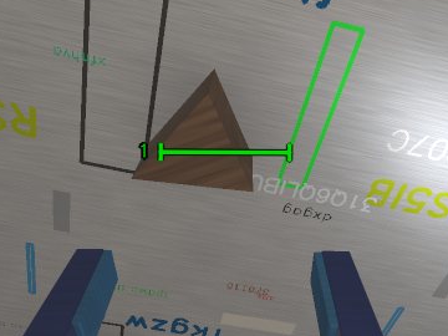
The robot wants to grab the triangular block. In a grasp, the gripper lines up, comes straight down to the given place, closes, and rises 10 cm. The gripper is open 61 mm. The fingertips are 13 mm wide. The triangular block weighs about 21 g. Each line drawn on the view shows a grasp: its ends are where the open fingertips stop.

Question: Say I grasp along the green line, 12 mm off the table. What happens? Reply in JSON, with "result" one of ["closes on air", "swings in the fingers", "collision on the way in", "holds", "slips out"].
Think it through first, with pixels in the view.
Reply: Open fingertips: (160, 151) and (289, 152)
Way in: a finger hits the triangular block at (146, 161).
Answer: {"result": "collision on the way in"}
